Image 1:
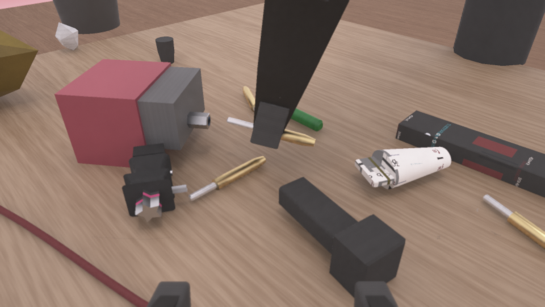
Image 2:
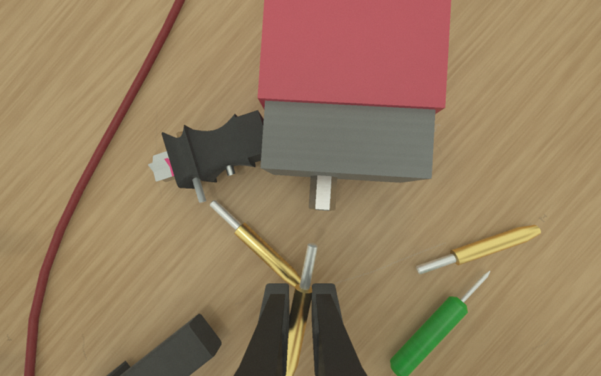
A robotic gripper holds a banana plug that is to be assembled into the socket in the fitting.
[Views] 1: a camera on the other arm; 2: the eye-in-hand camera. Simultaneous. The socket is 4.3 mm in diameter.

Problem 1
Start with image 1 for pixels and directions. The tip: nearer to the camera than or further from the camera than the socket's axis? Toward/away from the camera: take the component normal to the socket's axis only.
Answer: nearer
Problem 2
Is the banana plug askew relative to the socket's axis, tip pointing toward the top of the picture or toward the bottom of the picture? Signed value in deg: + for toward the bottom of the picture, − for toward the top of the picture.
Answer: -11
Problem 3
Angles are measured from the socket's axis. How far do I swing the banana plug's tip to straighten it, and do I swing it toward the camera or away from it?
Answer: 2°, toward the camera
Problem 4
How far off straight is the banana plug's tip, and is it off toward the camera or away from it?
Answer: 2°, away from the camera
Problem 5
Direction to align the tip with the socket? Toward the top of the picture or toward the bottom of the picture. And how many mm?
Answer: down, 2 mm
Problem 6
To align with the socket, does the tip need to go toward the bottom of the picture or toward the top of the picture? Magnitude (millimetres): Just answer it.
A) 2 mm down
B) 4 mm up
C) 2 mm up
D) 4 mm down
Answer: A
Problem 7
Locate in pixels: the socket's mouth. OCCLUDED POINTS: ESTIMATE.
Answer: (209, 121)
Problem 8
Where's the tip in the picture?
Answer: (227, 119)
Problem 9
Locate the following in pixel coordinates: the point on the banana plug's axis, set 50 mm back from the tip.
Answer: (304, 140)
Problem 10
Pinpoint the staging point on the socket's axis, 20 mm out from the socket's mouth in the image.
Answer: (239, 123)
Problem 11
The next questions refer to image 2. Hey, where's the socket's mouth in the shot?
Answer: (321, 209)
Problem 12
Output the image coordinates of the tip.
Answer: (313, 244)
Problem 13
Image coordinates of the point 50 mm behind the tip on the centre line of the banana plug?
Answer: (289, 363)
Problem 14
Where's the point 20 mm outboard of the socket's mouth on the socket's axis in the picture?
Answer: (318, 261)
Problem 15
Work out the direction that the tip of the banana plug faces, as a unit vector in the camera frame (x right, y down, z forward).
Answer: [0.18, -0.98, -0.12]
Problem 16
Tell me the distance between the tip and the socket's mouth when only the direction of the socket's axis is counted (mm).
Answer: 13 mm
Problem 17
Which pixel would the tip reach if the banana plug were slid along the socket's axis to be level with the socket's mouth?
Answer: (315, 209)
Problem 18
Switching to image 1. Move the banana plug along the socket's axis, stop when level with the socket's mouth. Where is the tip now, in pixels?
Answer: (207, 118)
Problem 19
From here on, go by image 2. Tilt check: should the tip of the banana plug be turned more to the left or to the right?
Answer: left
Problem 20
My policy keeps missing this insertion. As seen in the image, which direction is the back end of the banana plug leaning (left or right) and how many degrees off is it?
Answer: Left, 7 degrees
